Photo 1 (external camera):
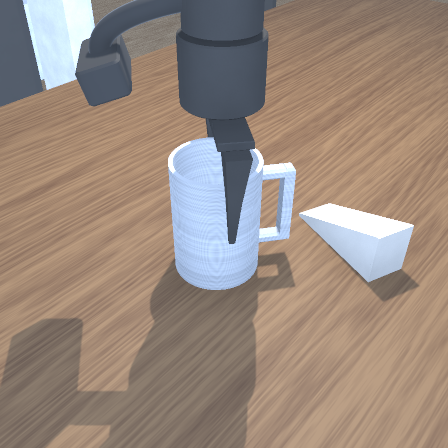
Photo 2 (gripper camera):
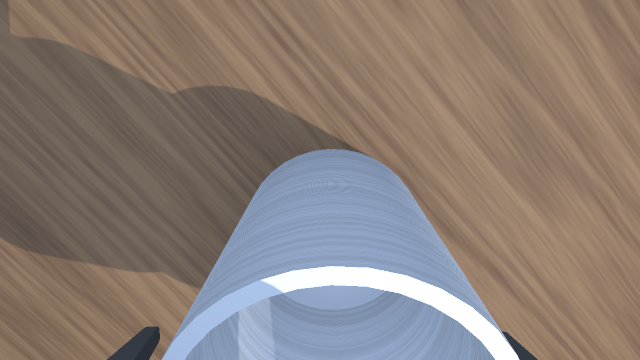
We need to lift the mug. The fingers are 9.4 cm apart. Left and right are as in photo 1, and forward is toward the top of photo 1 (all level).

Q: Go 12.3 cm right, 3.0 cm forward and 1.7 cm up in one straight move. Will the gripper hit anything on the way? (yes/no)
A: no
